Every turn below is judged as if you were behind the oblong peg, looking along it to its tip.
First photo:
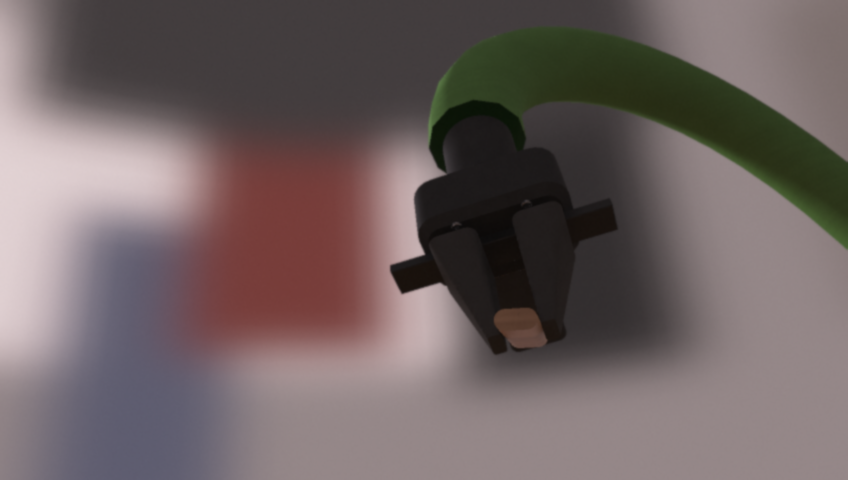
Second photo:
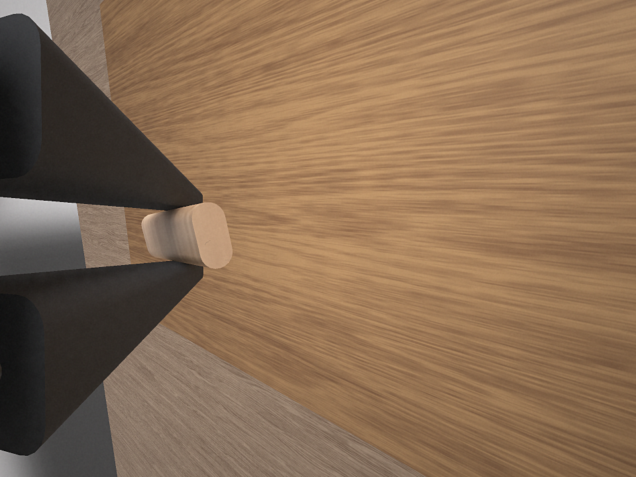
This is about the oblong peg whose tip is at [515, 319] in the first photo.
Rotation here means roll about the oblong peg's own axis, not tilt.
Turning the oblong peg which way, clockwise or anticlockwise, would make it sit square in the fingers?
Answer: clockwise

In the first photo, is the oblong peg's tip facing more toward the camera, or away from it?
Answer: toward
